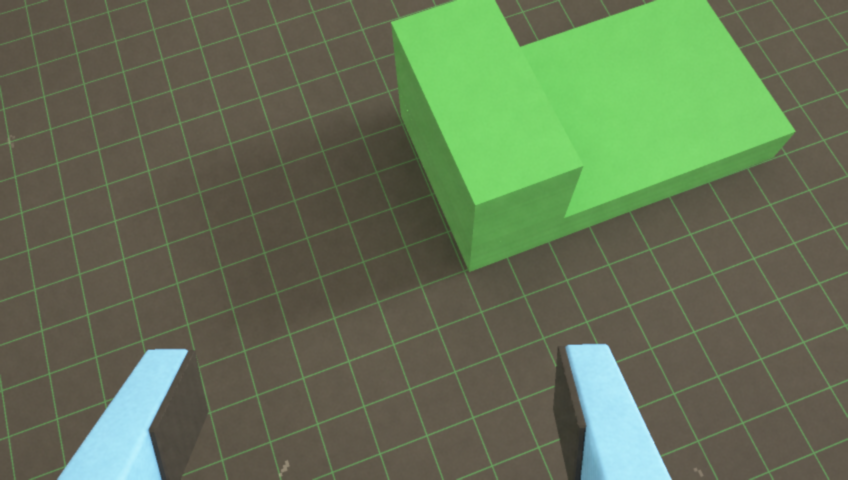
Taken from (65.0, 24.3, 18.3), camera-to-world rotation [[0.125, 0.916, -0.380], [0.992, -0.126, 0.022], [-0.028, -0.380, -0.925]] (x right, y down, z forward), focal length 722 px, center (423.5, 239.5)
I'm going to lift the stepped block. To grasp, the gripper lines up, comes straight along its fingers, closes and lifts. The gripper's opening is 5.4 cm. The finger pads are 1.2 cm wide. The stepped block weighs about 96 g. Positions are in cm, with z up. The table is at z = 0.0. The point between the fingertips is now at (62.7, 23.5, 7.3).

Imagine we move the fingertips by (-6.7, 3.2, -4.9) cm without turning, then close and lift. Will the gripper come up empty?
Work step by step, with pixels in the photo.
Open fingertips: (387, 141) and (602, 137)
Their height above the table: 2.4 cm
Way in: clear.
The fingers overlap it by 3.1 cm from their tips.
Width at the pads: 3.4 cm
Once gripped, the pads press on it head-on.
Weight: about 96 g
Center of mass: (552, 123)
The pads can hold that.
Answer: No.
